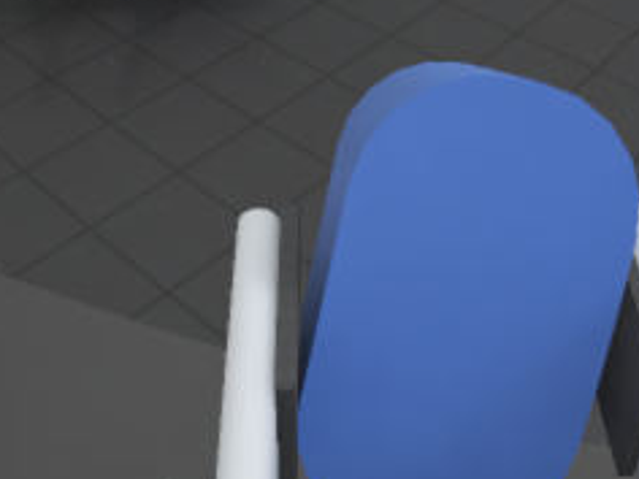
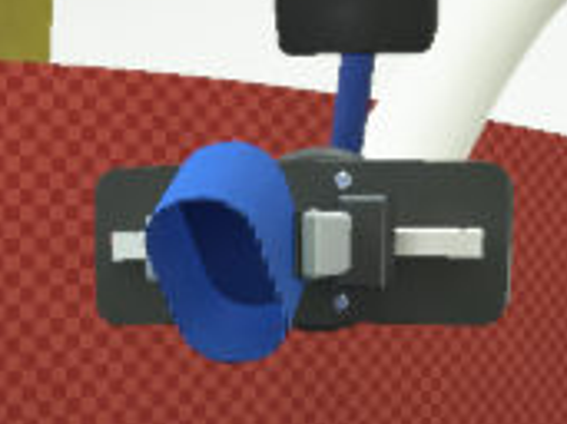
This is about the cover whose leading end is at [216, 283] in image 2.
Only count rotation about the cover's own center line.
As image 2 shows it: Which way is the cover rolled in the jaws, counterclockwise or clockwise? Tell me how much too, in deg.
counterclockwise, 11.7°
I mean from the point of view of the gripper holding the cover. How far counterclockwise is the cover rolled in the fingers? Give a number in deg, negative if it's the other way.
-11.7
